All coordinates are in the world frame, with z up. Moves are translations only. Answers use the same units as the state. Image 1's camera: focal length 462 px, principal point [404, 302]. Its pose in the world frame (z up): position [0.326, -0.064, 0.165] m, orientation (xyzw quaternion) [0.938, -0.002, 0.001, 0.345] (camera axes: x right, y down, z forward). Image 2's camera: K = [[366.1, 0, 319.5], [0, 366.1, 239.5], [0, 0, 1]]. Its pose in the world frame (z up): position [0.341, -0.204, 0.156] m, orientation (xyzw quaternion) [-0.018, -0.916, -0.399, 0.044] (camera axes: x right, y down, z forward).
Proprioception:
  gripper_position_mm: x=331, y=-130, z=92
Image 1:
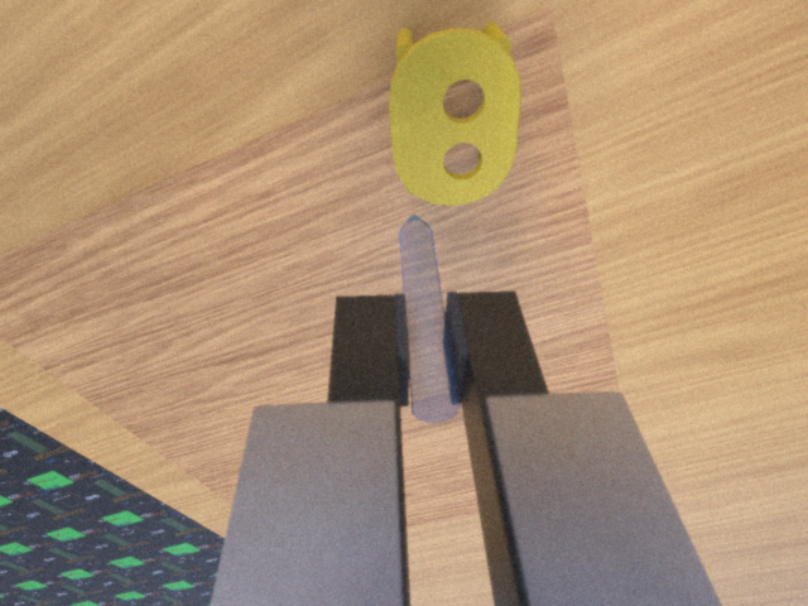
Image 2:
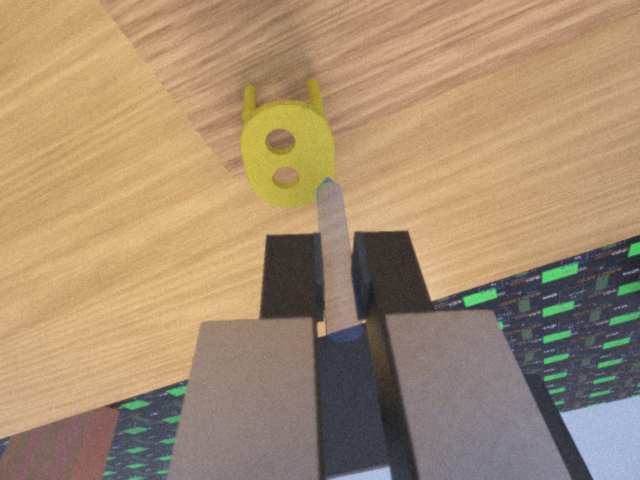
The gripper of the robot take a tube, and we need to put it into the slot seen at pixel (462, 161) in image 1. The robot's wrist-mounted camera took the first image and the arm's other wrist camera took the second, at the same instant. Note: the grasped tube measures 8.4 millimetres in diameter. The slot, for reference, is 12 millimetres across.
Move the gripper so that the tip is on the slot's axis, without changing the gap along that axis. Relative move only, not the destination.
x=16, y=3, z=0

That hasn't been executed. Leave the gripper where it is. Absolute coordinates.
x=331, y=-130, z=92
